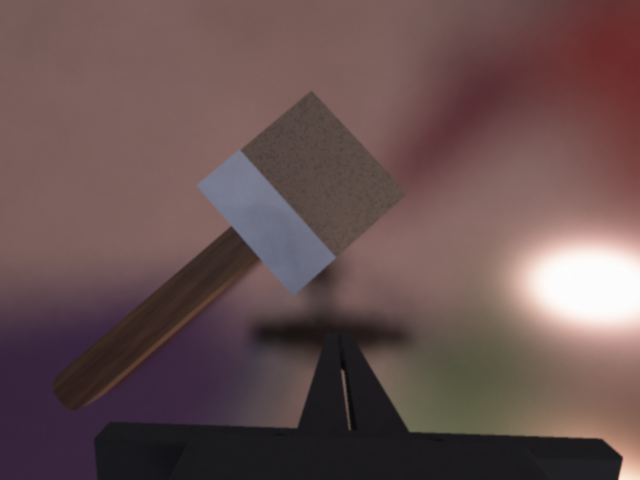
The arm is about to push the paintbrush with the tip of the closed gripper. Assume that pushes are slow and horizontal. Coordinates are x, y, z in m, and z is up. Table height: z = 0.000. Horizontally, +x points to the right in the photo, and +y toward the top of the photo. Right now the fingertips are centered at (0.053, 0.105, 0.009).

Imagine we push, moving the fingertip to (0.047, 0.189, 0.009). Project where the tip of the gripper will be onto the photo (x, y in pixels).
(324, 158)

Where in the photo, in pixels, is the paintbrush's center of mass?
(257, 232)

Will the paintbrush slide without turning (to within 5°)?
No.
